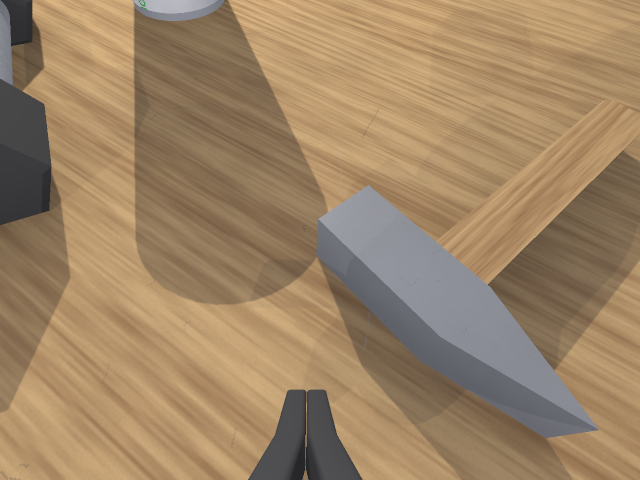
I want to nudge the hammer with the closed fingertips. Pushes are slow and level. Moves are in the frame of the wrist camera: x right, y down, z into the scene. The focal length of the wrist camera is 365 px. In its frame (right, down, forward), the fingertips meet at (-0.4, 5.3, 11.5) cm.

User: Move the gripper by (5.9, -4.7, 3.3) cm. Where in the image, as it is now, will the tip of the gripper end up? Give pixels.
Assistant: (455, 255)

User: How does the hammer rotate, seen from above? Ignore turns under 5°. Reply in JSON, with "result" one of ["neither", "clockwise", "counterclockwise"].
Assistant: {"result": "neither"}
